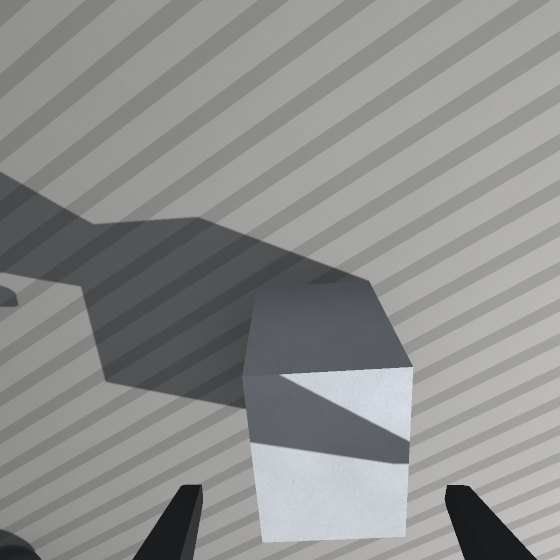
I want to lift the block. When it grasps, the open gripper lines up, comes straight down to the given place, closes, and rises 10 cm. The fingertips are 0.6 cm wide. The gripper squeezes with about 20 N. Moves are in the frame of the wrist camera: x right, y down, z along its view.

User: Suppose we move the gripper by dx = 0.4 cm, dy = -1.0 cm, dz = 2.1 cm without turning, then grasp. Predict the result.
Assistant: It's held firmly, and lifts cleanly.

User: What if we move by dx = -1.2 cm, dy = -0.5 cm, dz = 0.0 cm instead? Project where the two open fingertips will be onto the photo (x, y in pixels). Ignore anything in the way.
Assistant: [160, 473] and [402, 474]

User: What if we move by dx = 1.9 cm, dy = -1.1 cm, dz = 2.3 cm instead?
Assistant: [272, 421] and [475, 420]

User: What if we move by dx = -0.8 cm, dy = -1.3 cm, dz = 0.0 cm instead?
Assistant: [174, 443] and [417, 444]

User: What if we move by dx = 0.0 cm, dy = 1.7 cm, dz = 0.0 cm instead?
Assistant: [202, 552] and [445, 553]
